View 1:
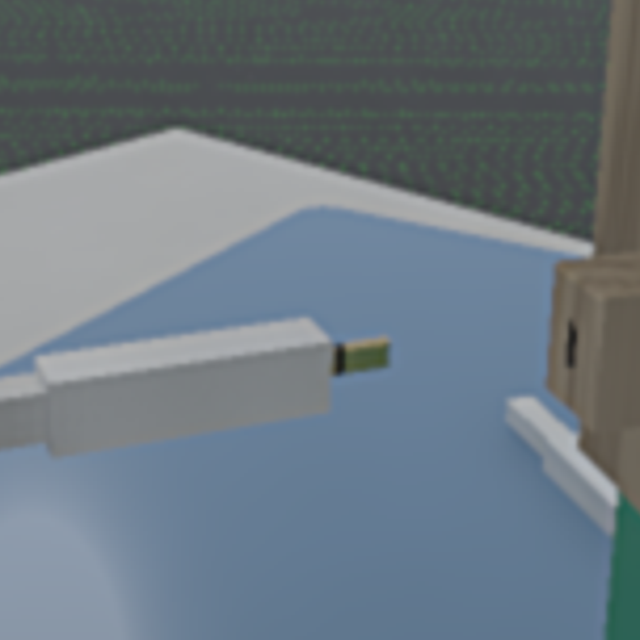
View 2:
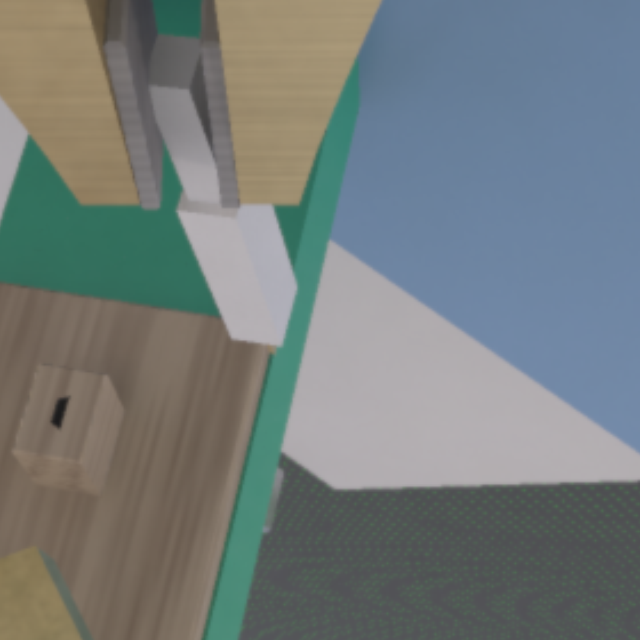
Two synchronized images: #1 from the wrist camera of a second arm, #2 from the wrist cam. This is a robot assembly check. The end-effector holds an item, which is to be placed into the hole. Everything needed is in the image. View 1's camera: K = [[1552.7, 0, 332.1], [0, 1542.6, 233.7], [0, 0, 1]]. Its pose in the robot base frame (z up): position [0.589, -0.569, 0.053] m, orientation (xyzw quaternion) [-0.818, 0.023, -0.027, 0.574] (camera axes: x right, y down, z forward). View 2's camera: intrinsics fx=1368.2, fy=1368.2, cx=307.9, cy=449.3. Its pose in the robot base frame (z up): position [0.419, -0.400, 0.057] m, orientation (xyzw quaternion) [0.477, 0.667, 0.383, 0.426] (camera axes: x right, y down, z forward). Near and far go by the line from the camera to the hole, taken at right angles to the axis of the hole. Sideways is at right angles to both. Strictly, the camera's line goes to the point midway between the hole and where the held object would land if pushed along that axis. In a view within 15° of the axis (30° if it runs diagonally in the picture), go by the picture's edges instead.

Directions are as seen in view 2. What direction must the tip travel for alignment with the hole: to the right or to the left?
left
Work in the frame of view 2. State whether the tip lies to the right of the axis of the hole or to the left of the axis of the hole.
right
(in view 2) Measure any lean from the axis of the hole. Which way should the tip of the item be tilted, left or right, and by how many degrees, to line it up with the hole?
Left, 4 degrees
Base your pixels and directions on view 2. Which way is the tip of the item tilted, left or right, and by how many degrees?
Right, 4 degrees
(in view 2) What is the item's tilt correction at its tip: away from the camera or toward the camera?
The tip needs 2° away from the camera.
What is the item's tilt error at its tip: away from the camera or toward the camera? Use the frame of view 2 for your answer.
The tip is off by 2° toward the camera.
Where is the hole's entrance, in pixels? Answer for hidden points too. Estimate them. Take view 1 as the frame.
(571,346)
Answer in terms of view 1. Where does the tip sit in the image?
(388,353)
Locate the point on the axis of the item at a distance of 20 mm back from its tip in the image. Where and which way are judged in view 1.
(241,376)
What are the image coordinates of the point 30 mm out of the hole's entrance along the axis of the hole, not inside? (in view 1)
(306,379)
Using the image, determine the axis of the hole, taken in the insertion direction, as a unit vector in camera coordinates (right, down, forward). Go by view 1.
[0.95, -0.09, 0.30]
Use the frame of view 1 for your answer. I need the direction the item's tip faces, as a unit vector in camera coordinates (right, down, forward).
[0.92, -0.11, 0.37]
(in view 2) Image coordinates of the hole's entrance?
(59,411)
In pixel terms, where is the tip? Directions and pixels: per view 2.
(275,341)
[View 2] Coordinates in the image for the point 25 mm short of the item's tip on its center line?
(245,260)
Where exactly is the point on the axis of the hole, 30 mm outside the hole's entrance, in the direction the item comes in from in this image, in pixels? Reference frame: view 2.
(9,327)
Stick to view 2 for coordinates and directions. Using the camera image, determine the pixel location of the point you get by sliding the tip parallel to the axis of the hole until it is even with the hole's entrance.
(279,365)
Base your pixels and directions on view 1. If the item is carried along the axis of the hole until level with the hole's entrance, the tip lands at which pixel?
(450,346)
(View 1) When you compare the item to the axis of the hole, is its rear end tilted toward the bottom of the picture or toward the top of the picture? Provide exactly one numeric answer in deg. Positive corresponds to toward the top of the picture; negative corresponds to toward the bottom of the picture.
-2
